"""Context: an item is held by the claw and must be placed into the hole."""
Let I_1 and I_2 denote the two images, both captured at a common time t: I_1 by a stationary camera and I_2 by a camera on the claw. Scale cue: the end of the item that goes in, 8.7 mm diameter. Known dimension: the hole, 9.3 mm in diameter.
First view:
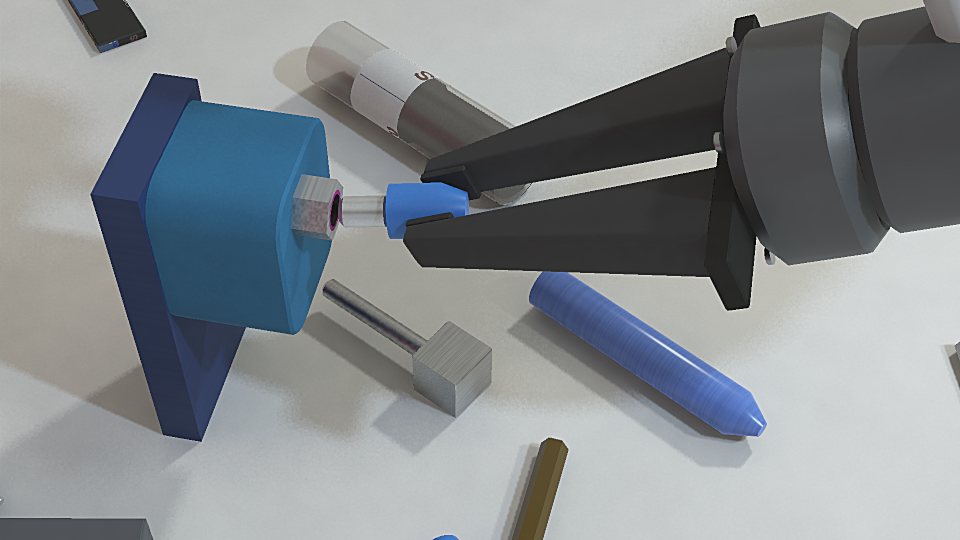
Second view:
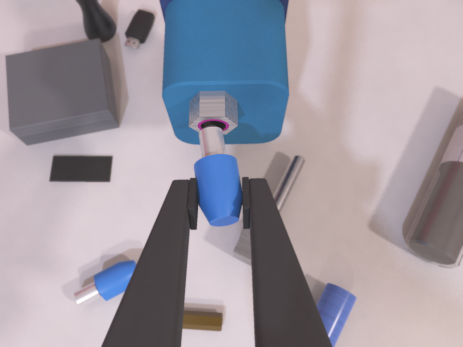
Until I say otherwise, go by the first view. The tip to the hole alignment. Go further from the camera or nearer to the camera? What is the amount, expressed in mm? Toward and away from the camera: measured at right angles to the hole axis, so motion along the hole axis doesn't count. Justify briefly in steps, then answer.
The first view: tip at (340, 211), hole at (335, 210)
The second view: tip at (210, 129), hole at (213, 126)
Let g be the gap along the axis, d the offset away from the first view's camera, and s the offset downward in the first view
s ≈ 0.2 mm
In the first view it looks 1.5 mm out along the axis: 0.97 g + 0.23 d = 1.5
In the second view it looks -1.1 mm across the axis (right is positive): 0.7 d - 0.71 s = -1.1
Solving: g = 1.9 mm, d = -1.4 mm
Final answer: 1.4 mm further

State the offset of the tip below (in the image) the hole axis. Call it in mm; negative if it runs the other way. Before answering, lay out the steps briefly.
Tip at (340, 211), hole at (335, 210)
Gap along the axis ≈ 1.9 mm
Pushed straight in, it lands at (333, 210)
Its miss has a component of 0.8 px toward the bottom of the picture
Scale that way ≈ 3.6 px/mm
Offset = 0.8 / 3.6 = 0.2 mm
Final answer: 0.2

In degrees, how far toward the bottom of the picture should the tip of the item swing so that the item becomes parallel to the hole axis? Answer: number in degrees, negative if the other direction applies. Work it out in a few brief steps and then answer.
Tip at (340, 211)
30 mm back along its center line: (447, 210)
If it were straight, that would be at (446, 227)
The difference has a component of 17.6 px toward the top of the picture
At about 3.64 px/mm, that's 17.6 / 3.64 = 4.8 mm
Its rear end leans asin(4.8 / 30) = 9° that way, so its tip points toward the bottom of the picture
Final answer: -9
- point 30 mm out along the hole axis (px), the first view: (440, 226)
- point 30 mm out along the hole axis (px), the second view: (213, 205)
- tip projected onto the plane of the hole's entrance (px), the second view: (210, 125)
